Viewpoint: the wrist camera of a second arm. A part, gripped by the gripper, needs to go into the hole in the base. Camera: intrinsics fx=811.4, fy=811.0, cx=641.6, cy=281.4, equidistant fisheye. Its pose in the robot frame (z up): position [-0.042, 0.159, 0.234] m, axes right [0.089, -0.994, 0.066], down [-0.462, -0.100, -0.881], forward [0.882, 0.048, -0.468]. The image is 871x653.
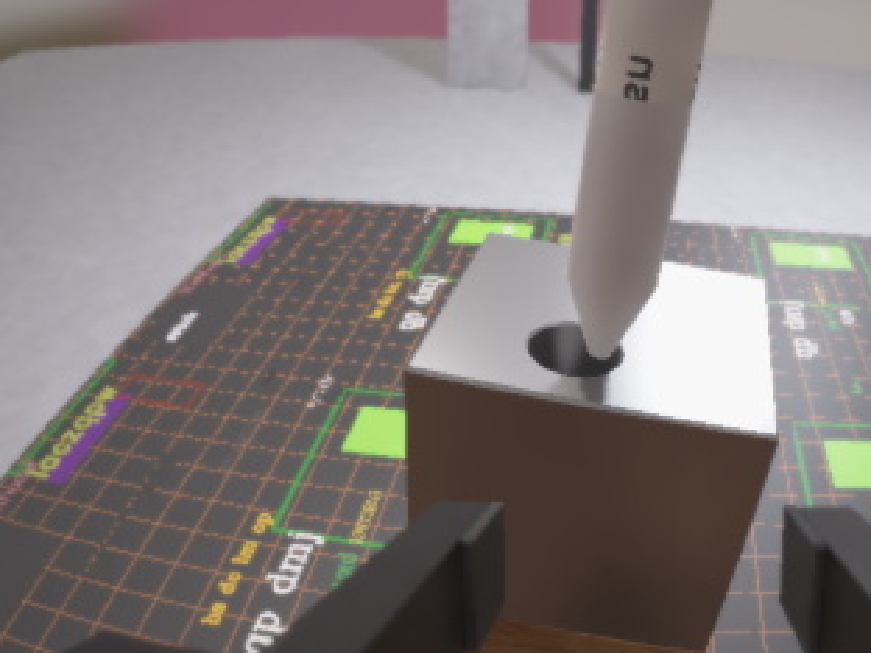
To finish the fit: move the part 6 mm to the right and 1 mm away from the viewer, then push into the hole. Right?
Not yet. That move goes the wrong way. Tilt the part's back end 6 deg toward the viewer, pivoting on its tip. Move the part 6 mm to the left and 1 mm away from the viewer. Then push it straight in.

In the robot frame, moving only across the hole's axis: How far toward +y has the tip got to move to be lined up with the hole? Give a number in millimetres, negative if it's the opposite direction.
6

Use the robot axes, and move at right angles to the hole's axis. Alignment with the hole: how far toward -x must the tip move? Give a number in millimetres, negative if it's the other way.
-1

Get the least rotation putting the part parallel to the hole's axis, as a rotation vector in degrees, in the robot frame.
[0, -6, -1]

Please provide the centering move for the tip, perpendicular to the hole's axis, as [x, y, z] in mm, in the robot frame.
[0.9, 5.7, 0.5]

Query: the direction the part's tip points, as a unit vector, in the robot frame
[-0.11, 0.09, -0.99]

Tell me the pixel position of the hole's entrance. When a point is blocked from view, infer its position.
[575, 348]

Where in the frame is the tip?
[599, 352]

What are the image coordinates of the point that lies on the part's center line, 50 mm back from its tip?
[635, 139]

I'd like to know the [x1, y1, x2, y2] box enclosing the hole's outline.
[528, 322, 622, 375]

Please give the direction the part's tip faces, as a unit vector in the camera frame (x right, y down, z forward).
[-0.17, 0.91, 0.37]

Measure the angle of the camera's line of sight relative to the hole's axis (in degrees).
57 deg

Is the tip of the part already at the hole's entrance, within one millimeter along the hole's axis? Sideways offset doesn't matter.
Yes

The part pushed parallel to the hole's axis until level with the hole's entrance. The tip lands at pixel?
[599, 354]

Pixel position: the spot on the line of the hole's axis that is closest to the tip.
[575, 346]
